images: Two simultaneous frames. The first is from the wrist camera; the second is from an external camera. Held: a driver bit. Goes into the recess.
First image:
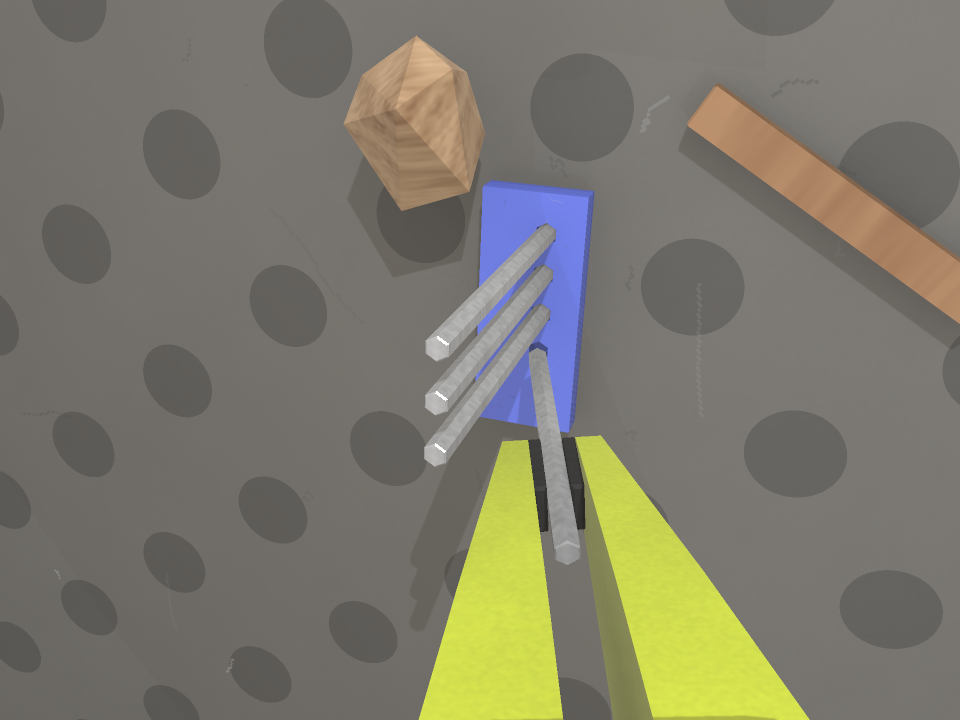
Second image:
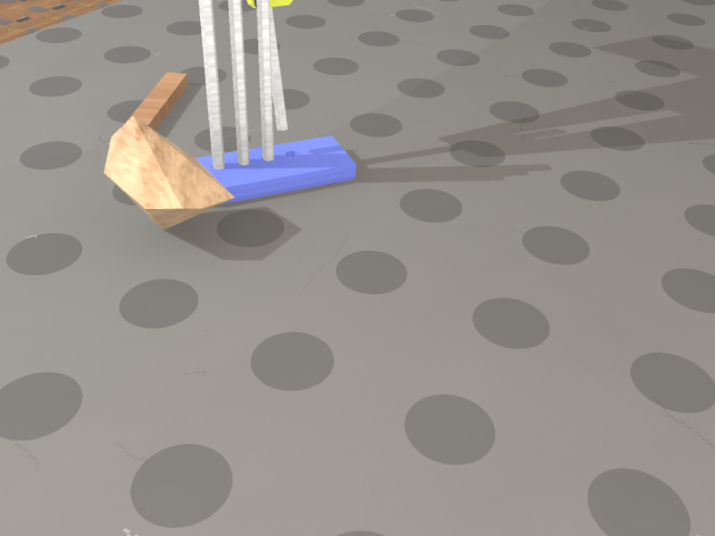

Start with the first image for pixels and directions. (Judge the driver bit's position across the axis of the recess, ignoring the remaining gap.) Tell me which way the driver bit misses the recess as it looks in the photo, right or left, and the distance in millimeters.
Right, 2 millimeters

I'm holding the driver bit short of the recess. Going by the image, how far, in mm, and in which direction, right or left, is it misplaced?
2 mm, right

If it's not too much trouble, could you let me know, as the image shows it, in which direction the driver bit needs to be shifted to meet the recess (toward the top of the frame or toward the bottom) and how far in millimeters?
Toward the bottom of the frame, 3 mm

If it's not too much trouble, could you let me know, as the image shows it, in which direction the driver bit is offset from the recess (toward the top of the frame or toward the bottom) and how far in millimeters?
Toward the top of the frame, 3 mm

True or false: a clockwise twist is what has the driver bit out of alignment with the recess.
False

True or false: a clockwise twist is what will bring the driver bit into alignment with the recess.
True

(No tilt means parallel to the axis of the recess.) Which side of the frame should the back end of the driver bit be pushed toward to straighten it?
Left

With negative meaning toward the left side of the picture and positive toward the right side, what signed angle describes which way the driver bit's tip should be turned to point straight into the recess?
+18°
